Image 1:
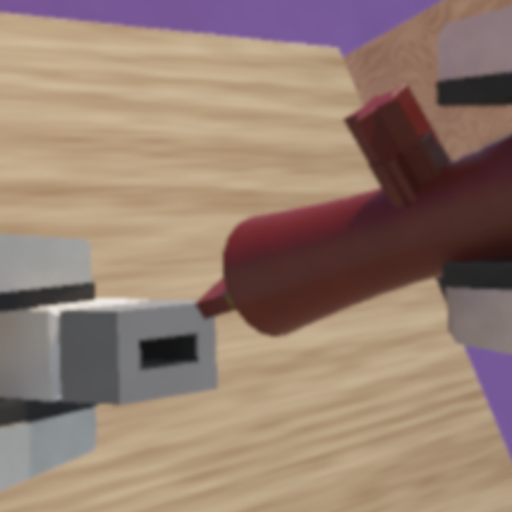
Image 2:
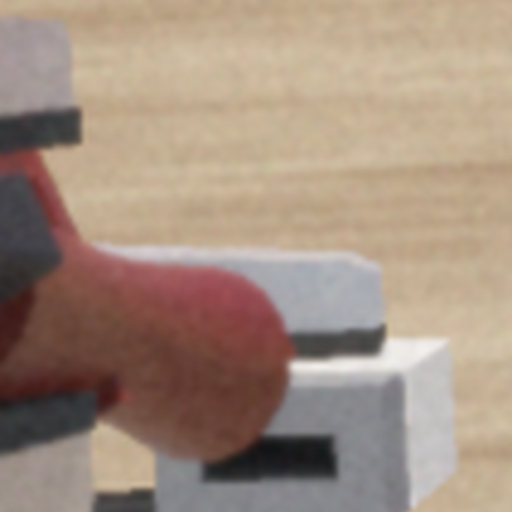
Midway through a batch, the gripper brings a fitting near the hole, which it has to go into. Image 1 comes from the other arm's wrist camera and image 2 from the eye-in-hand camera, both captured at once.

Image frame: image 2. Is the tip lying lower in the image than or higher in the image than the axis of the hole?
higher
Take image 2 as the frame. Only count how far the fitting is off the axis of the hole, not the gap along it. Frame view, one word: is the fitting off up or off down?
up
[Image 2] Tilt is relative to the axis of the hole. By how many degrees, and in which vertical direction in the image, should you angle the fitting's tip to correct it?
13° up
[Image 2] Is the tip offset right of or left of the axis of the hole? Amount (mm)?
left, 0.2 mm
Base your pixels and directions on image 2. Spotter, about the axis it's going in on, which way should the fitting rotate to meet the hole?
Clockwise
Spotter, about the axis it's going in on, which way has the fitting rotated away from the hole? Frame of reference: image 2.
Counterclockwise
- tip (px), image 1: (220, 291)
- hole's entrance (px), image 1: (169, 351)
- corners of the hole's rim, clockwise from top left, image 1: (139, 340), (197, 332), (198, 362), (140, 370)
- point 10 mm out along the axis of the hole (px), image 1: (257, 354)
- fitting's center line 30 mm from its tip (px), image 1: (485, 208)
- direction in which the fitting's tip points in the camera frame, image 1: [-0.66, 0.26, 0.71]
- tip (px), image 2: (239, 375)
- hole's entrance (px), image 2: (268, 458)
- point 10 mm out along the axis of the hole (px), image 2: (227, 484)
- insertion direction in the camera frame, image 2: [0.27, 0.01, 0.96]
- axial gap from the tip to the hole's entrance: 6.1 mm
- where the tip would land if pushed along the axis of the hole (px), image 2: (264, 362)
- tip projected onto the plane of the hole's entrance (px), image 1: (167, 290)
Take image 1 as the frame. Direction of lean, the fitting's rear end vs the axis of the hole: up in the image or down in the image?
up
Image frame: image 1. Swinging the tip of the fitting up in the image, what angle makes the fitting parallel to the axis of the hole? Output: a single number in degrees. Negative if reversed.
+12
